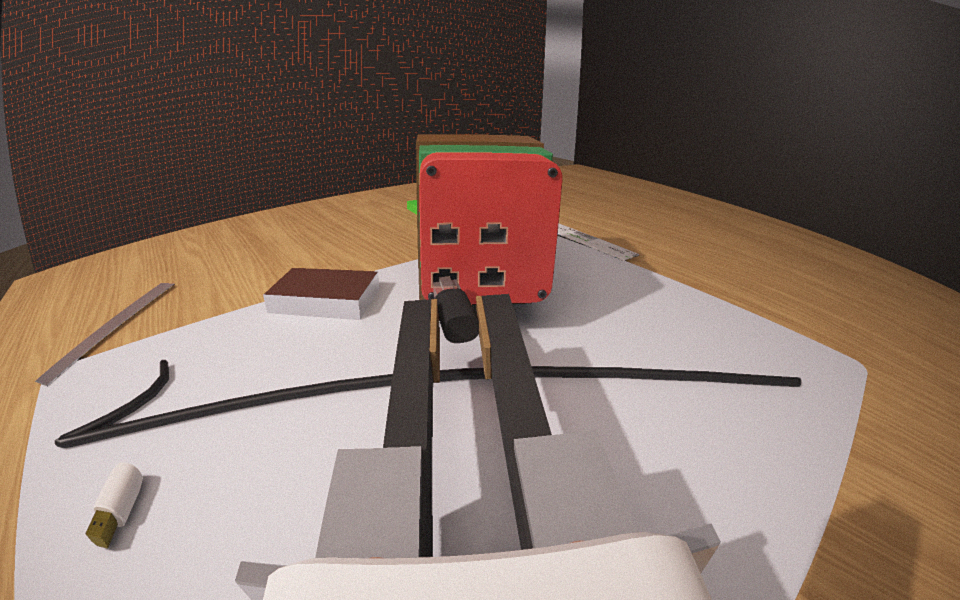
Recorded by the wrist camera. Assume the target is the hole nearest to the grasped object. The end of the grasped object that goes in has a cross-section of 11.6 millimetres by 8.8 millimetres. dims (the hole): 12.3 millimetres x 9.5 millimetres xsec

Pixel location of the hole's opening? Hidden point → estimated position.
[444, 279]
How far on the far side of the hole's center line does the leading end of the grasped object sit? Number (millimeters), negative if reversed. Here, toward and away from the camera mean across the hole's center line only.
1
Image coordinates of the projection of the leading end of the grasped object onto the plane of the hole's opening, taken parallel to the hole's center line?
[444, 281]
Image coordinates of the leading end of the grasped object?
[445, 287]
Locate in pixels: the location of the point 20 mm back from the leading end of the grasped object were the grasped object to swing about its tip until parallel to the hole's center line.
[447, 306]
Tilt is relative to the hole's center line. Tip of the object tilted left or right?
Left
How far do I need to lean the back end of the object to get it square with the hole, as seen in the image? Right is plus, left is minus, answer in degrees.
-7.2°
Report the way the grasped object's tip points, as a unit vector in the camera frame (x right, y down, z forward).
[-0.24, -0.44, 0.87]
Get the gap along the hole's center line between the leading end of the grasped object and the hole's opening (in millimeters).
7
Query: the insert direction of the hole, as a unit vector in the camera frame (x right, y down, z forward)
[-0.11, -0.45, 0.89]
